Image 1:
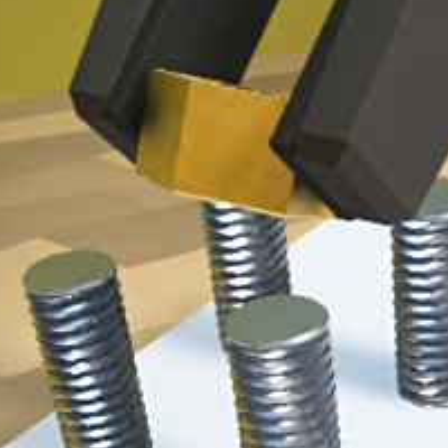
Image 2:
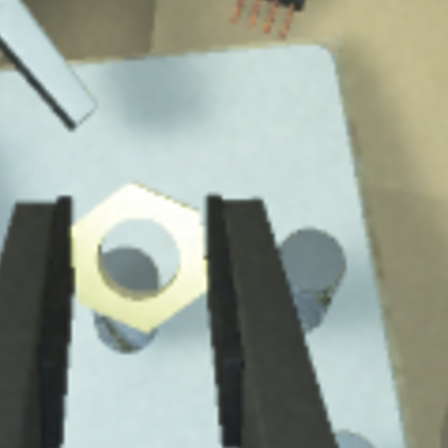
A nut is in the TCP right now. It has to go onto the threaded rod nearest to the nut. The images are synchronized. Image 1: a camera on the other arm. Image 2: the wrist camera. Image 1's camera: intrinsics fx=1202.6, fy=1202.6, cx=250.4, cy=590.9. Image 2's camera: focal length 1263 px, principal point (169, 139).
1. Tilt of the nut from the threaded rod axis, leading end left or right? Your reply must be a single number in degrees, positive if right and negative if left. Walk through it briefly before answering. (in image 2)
Leading end at (141, 252)
10 mm back along its center line: (138, 258)
If it were straight, that would be at (141, 230)
The difference has a component of 3.7 px left
At about 6.75 px/mm, that's 3.7 / 6.75 = 0.5 mm
Its tail end leans asin(0.5 / 10) = 3° that way, so its leading end points right
Final answer: 3

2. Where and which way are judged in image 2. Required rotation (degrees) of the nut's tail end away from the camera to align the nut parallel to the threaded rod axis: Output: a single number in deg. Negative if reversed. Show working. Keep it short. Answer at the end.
Leading end at (141, 252)
10 mm back along its center line: (138, 258)
If it were straight, that would be at (141, 230)
The difference has a component of 25.9 px toward the camera
At about 6.4 px/mm, that's 25.9 / 6.4 = 4.0 mm
Its tail end leans asin(4.0 / 10) = 24° that way, so its leading end points away from the camera
Final answer: 24

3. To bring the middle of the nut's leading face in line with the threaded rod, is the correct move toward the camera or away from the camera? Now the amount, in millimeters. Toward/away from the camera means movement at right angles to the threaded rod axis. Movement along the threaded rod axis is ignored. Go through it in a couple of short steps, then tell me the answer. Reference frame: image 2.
Image 2: leading end at (141, 252), threaded rod at (124, 279)
Image 1: leading end at (239, 197), threaded rod at (275, 317)
Let g be the gap along the axis, d the offset away from image 2's camera, and s the offset to the right in image 2
s ≈ 2.8 mm
In image 2 it looks 4.0 mm out along the axis: 0.3 g + 0.95 d - 0.02 s = 4.0
In image 1 it looks 12.3 mm out along the axis: 0.89 g - 0.33 d + 0.31 s = 12.3
Solving: g = 12.9 mm, d = 0.2 mm
Final answer: 0.2 mm toward
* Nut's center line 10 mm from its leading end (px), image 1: (259, 94)
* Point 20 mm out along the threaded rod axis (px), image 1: (253, 131)
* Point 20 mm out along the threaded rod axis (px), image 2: (122, 239)
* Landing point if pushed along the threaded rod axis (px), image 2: (141, 277)
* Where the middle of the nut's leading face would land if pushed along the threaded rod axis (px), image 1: (254, 312)
